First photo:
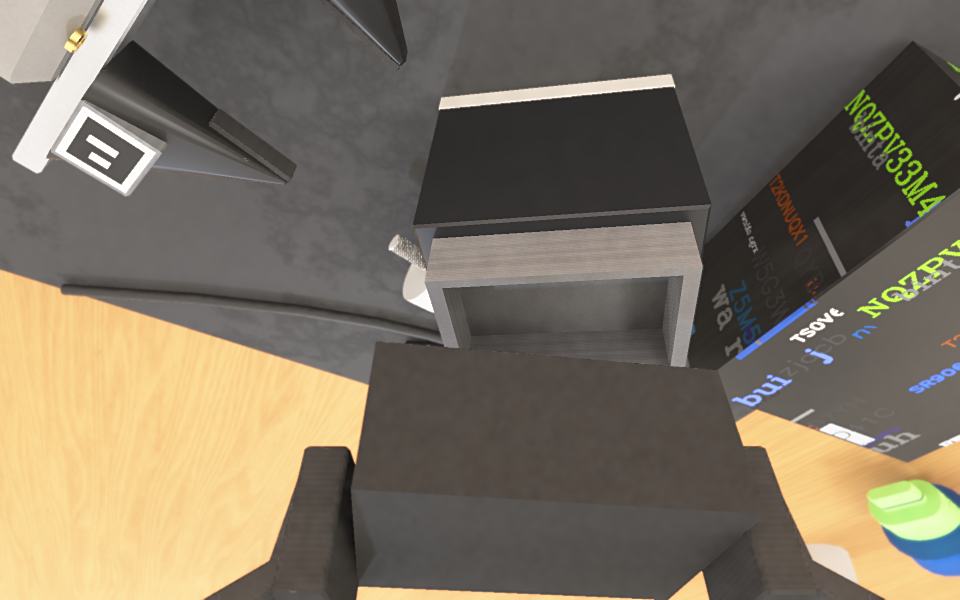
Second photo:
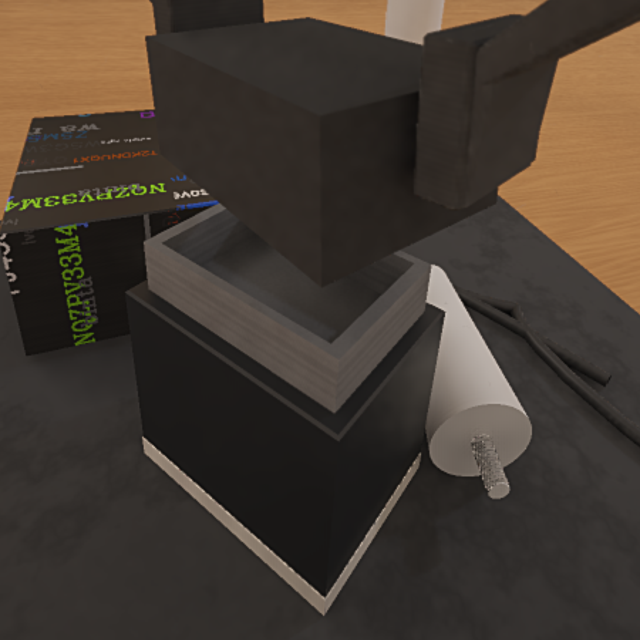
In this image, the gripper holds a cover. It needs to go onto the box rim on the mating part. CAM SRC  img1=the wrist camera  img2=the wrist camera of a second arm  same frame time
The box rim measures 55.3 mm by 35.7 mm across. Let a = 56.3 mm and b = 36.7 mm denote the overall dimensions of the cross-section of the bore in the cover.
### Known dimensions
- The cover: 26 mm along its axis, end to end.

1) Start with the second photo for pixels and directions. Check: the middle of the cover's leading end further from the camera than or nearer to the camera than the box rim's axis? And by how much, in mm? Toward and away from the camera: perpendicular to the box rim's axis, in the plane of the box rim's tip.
4.8 mm nearer
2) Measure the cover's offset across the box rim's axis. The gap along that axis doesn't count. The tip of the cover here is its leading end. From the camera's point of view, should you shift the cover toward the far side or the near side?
The far side
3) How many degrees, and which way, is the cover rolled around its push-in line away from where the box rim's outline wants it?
16° clockwise.
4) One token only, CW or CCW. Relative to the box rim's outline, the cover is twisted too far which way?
CW
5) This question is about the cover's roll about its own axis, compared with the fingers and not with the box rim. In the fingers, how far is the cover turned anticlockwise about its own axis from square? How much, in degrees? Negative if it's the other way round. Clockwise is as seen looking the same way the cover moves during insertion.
-8
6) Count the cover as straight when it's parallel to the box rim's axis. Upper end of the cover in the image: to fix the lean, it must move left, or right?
right
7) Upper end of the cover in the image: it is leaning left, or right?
left
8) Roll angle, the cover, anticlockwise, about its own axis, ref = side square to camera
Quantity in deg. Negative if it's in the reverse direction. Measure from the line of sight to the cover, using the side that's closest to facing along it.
+35
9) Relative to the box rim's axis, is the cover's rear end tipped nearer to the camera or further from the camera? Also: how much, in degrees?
2 degrees further
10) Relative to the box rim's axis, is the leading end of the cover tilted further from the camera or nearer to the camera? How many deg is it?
2 degrees nearer
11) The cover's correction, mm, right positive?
-5.1 mm
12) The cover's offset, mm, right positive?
5.1 mm
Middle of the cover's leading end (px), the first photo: (529, 417)
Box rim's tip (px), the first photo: (562, 331)
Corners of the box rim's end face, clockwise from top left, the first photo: (424, 281), (702, 266), (683, 375), (455, 381)
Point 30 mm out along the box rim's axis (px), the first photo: (566, 454)
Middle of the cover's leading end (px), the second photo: (314, 178)
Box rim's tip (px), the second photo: (287, 253)
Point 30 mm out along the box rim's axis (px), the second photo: (290, 132)
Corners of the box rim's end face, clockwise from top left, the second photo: (143, 241), (254, 185), (431, 264), (338, 359)
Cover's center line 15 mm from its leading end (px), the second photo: (313, 108)
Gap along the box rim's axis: 22.2 mm
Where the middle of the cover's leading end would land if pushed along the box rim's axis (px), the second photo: (310, 266)
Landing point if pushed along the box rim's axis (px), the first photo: (531, 331)
